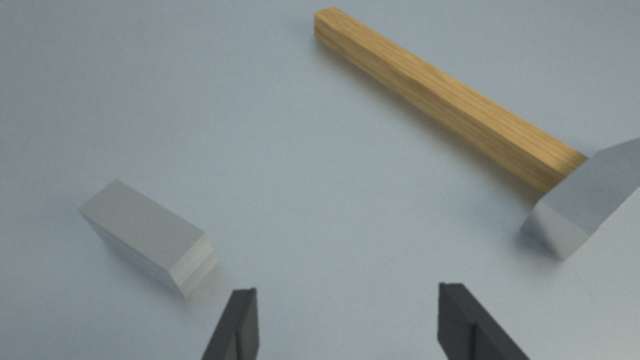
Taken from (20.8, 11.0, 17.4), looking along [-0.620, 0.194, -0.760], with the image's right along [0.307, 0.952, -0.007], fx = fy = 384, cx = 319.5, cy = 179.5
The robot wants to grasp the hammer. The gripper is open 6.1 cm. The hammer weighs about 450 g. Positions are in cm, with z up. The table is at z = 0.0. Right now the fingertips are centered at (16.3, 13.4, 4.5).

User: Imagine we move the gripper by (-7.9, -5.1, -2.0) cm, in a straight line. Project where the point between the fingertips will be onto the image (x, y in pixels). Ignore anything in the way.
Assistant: (189, 207)

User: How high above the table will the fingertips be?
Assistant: 2.5 cm

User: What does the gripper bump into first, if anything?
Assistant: The plastic block

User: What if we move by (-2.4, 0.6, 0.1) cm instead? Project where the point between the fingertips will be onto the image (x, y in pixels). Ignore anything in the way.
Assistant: (340, 249)

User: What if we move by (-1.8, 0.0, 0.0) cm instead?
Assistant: (330, 268)
